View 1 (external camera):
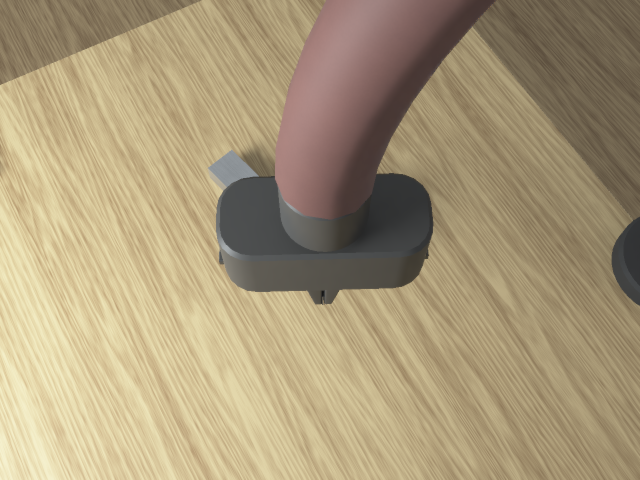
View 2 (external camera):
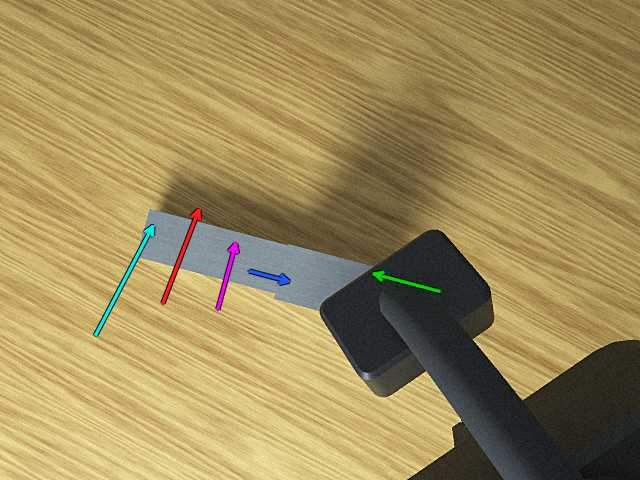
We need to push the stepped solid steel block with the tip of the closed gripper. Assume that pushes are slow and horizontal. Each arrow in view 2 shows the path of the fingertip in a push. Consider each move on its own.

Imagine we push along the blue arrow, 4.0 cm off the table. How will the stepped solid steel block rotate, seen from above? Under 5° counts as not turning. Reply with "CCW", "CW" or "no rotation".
no rotation

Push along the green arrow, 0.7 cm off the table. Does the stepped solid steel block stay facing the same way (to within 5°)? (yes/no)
yes
